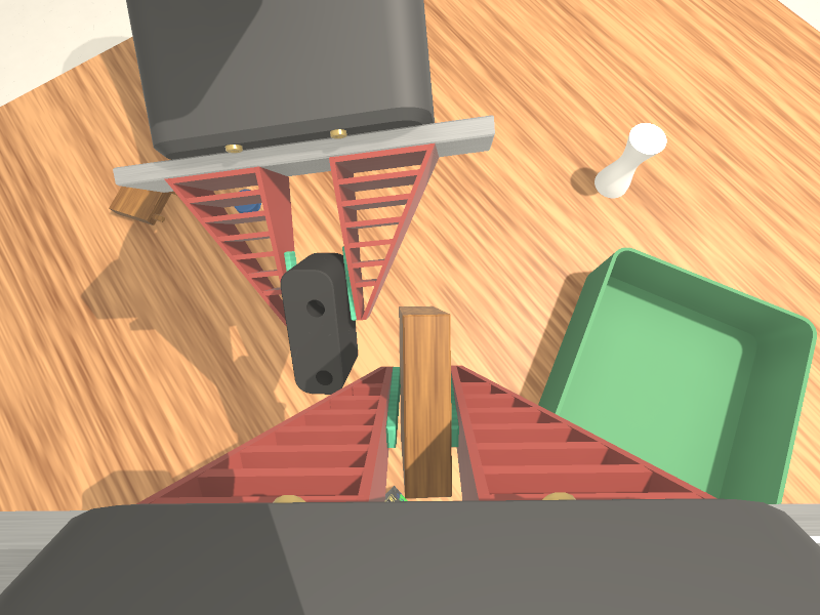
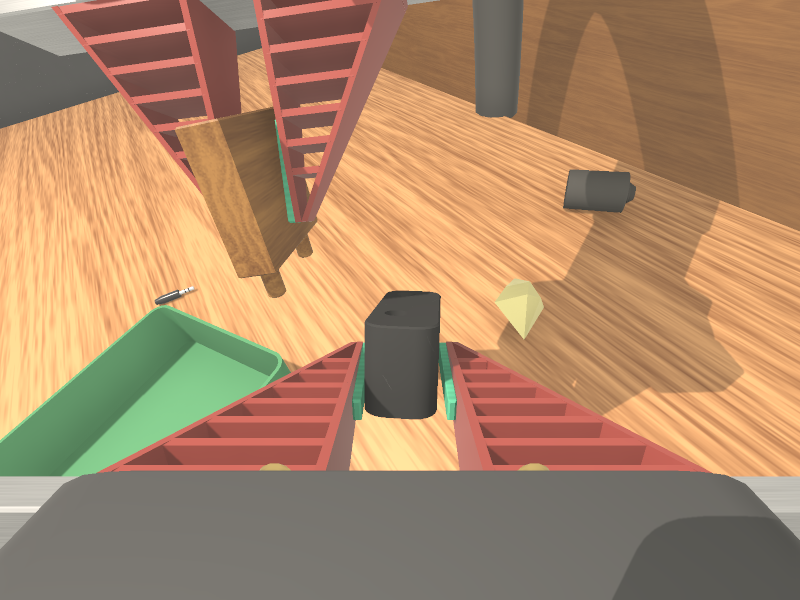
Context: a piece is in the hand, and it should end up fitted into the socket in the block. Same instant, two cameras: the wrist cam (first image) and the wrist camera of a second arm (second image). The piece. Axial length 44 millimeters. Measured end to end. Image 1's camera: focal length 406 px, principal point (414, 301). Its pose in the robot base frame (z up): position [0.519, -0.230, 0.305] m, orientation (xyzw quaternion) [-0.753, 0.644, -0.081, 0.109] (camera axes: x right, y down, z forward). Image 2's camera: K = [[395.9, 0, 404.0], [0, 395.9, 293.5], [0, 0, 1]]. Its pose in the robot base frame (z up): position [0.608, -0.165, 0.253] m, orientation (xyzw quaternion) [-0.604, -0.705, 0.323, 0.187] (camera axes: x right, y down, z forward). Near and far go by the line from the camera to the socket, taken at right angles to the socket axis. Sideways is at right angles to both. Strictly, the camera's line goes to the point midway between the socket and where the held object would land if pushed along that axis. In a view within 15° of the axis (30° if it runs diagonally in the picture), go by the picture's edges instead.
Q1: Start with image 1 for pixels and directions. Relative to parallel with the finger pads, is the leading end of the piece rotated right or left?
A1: Left

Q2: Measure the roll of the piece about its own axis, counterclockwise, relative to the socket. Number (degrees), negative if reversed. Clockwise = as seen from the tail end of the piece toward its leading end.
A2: 0

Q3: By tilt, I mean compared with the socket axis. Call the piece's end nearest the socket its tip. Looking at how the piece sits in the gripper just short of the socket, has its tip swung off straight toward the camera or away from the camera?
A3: Its tip has swung 21° away from the camera.

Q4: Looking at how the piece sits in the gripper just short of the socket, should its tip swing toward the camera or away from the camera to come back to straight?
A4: Its tip should swing 21° toward the camera.

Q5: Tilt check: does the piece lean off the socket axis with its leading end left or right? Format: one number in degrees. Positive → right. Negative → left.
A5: -1
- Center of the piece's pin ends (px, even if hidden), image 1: (414, 366)
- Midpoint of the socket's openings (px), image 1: (320, 344)
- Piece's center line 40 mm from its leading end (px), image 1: (426, 401)
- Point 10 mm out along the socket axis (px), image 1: (309, 358)
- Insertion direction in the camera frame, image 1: [0.11, -0.36, 0.93]
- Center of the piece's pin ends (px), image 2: (293, 273)
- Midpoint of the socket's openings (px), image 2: (401, 302)
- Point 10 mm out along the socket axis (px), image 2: (402, 268)
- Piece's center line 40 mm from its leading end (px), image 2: (243, 132)
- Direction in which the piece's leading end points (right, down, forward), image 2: [0.18, 0.86, 0.47]
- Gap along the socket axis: 7.1 mm
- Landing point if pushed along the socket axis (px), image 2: (294, 296)
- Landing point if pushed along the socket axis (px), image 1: (417, 355)

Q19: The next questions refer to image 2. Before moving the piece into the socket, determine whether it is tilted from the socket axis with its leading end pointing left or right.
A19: Right
